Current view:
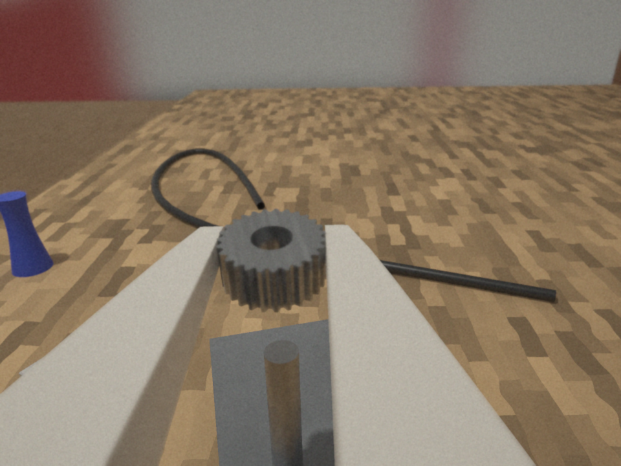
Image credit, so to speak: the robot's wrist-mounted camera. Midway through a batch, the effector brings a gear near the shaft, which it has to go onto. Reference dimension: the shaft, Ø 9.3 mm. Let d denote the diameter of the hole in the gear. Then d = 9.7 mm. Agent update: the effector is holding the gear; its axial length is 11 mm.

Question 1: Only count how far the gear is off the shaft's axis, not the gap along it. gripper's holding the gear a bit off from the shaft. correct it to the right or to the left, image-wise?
to the right
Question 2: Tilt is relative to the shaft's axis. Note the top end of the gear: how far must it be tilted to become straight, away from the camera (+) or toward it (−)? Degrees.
8°
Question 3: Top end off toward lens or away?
toward
